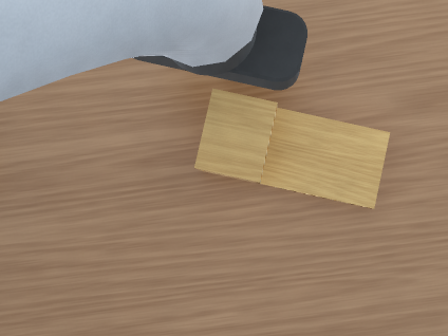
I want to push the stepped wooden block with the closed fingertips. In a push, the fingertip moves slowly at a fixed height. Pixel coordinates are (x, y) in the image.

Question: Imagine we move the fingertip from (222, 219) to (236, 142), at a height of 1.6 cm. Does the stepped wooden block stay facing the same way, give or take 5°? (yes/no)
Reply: no
